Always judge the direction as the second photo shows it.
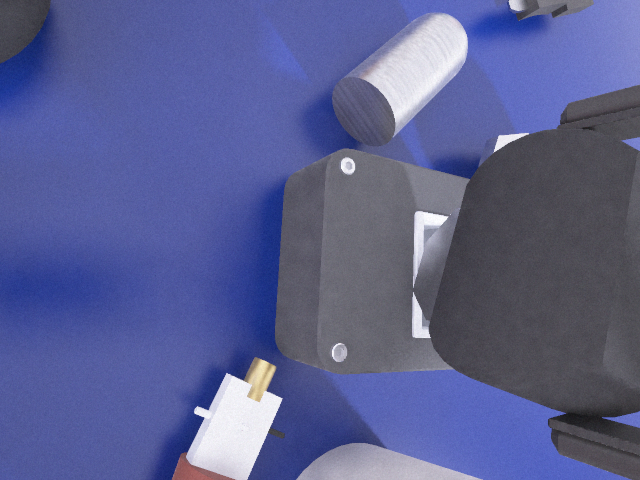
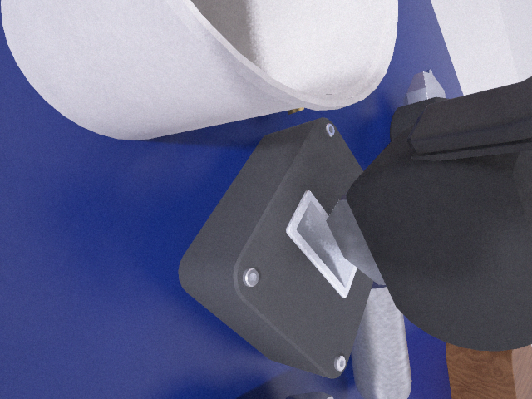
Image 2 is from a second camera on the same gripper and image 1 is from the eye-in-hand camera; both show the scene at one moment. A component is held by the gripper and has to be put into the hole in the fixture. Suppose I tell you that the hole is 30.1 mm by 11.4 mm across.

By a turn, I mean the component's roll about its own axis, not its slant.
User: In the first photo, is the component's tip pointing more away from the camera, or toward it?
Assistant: away
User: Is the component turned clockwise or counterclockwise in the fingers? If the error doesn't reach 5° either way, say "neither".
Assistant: clockwise
